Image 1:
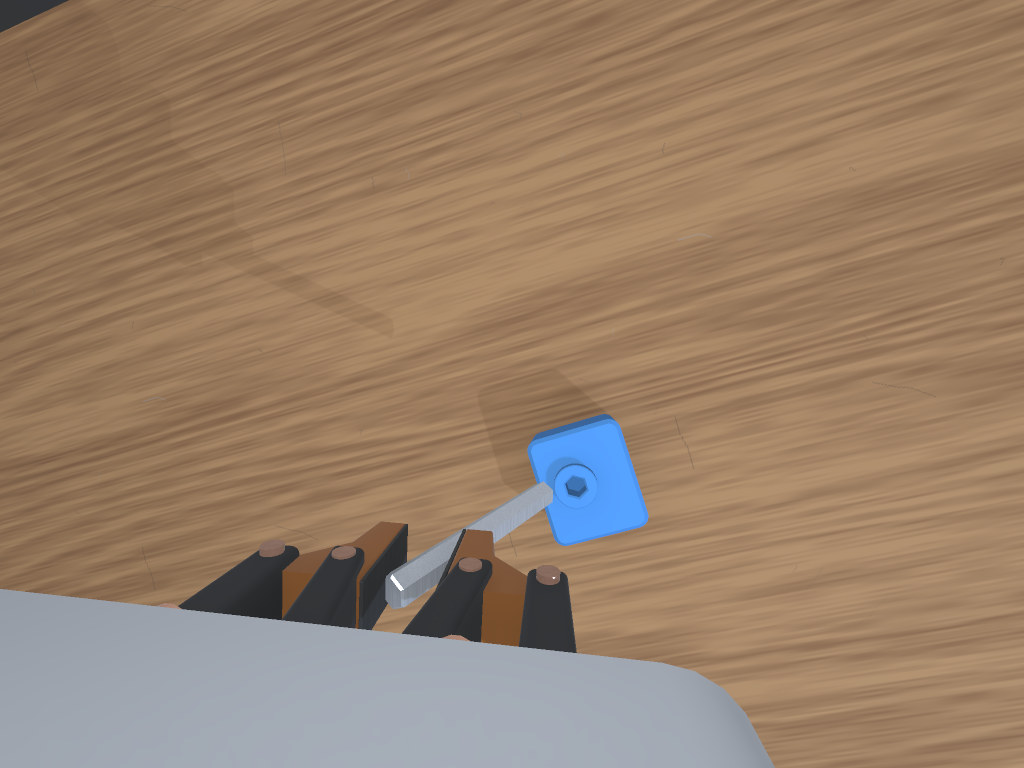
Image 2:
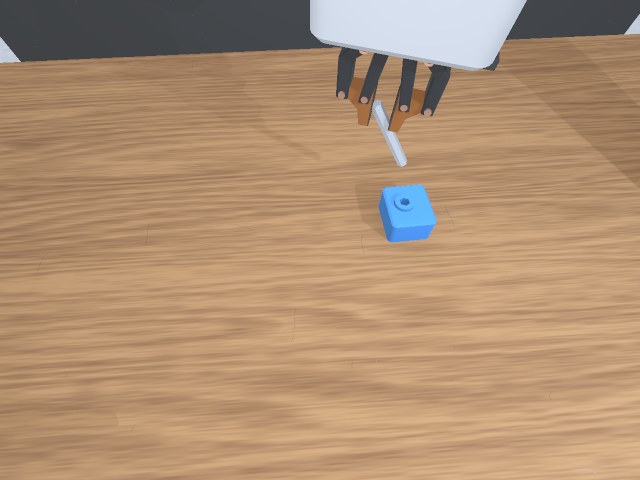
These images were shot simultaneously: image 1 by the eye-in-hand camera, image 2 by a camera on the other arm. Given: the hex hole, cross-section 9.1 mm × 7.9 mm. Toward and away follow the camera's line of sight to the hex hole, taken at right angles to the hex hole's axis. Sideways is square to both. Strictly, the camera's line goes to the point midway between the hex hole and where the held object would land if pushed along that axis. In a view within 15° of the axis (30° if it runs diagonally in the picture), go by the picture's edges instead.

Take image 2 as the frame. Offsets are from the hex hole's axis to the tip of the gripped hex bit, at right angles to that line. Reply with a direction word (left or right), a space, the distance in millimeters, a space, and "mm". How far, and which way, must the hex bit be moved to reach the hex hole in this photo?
right 11.9 mm
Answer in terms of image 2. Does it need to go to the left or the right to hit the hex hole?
right
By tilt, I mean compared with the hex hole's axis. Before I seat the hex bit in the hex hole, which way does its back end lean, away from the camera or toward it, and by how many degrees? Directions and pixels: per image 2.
Toward the camera, by 13 degrees.
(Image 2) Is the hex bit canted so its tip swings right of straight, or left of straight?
Right
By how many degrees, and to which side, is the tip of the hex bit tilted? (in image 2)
26° to the right
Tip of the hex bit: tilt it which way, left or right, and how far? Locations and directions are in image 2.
26° to the left
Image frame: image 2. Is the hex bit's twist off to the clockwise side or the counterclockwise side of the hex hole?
clockwise
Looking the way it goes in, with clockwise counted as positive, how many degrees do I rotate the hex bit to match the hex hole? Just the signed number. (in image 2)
-21
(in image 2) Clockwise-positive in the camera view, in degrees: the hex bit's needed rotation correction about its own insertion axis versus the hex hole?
-21°
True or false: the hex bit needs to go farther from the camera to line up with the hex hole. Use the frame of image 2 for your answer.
False
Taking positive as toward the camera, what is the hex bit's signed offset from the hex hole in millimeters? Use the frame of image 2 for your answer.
-5.4 mm
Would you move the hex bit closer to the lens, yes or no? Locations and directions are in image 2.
Yes
